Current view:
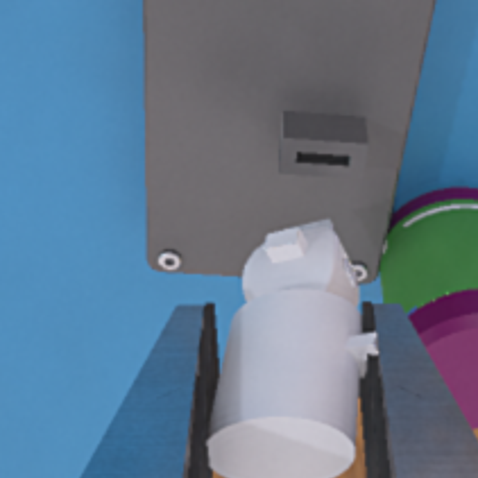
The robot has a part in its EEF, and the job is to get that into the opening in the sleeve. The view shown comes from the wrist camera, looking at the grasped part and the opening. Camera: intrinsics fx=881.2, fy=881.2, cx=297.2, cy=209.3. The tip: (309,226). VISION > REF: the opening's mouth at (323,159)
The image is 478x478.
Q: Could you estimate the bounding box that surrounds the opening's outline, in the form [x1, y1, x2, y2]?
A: [295, 152, 351, 166]
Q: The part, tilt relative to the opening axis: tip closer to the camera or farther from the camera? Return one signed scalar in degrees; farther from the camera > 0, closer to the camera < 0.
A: -1
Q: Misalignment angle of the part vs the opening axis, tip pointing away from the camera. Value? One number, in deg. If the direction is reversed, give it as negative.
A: -1
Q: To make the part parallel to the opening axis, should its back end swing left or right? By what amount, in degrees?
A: 7° right
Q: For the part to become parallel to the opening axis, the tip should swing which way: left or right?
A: Left
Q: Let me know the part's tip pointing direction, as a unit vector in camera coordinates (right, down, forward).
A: [0.10, -0.65, 0.75]
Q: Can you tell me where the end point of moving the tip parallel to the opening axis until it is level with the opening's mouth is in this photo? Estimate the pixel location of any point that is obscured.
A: (308,203)
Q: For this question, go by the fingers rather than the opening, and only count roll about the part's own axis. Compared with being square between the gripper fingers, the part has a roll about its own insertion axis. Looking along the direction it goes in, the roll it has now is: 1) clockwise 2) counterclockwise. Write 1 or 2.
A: 2
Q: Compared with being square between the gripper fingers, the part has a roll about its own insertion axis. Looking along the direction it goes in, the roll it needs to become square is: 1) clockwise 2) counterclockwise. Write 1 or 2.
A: 1
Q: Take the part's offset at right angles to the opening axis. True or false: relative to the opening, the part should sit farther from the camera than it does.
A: False
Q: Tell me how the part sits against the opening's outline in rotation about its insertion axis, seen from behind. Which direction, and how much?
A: Counterclockwise, 28 degrees
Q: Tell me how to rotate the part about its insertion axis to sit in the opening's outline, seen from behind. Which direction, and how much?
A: Clockwise, 28 degrees
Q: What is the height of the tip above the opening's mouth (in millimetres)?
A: 7.4
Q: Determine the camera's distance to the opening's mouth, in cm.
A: 17.3 cm
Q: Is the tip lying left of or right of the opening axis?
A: Left
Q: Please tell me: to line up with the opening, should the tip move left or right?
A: Right
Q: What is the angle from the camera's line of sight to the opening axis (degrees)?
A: 36
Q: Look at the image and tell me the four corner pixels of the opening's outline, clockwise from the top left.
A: (297,152), (351,155), (349,166), (295,162)
